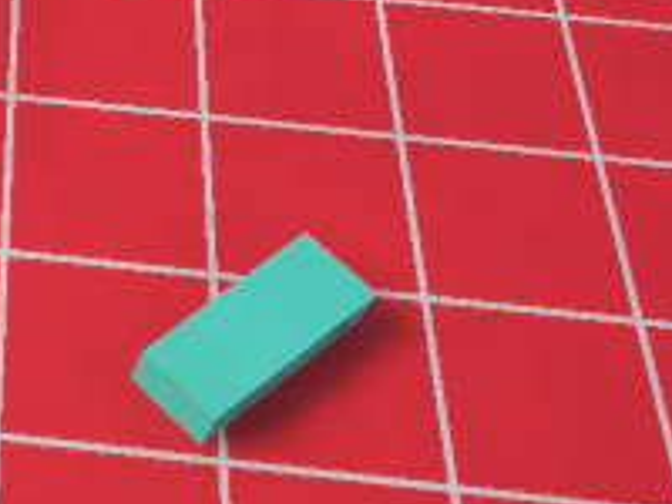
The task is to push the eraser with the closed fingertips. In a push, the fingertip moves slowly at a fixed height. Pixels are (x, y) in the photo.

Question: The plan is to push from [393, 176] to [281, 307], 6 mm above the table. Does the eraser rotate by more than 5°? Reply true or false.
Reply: false
